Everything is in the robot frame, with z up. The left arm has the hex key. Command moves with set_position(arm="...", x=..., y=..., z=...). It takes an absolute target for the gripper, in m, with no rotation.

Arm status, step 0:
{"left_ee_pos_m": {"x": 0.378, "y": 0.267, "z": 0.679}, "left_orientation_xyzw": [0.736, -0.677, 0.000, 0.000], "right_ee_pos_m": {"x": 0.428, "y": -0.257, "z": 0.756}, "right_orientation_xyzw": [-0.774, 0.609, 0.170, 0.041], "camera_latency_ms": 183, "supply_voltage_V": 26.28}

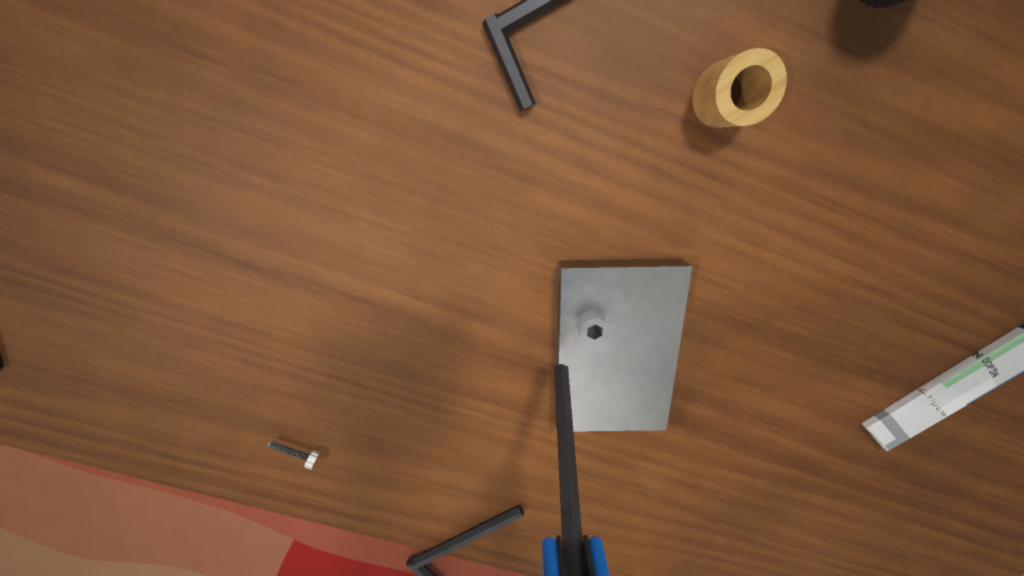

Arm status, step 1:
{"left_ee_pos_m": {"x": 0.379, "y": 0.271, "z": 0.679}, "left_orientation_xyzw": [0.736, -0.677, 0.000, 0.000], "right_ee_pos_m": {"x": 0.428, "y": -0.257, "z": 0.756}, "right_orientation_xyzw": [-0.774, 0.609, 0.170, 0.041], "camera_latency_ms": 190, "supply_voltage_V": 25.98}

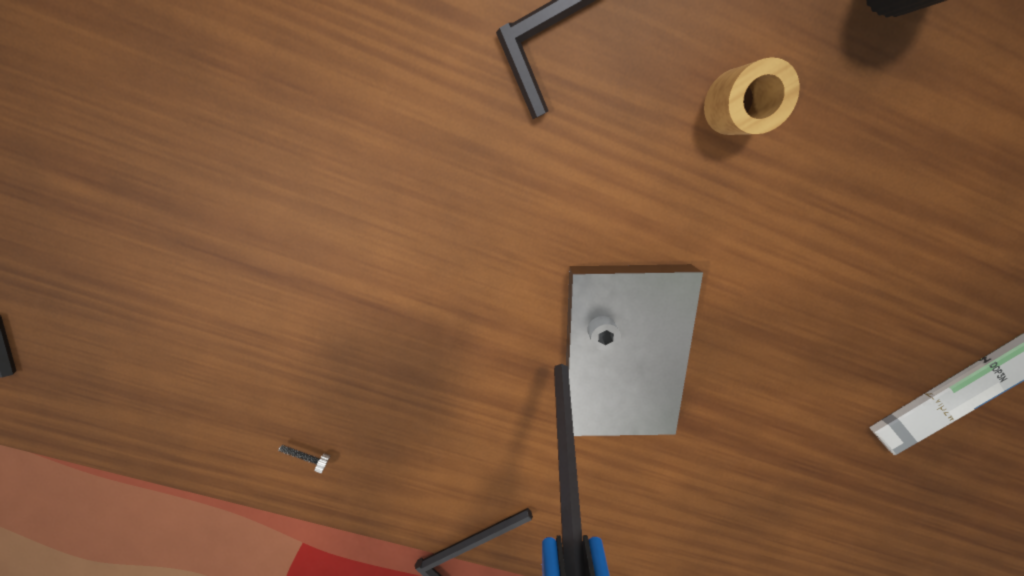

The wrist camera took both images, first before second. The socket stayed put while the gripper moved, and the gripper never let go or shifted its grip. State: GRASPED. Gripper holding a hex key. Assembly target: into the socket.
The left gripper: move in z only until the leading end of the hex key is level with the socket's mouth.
set_position(arm="left", x=0.379, y=0.271, z=0.676)

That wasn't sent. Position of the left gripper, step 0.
{"x": 0.378, "y": 0.267, "z": 0.679}

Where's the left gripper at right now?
{"x": 0.379, "y": 0.271, "z": 0.679}
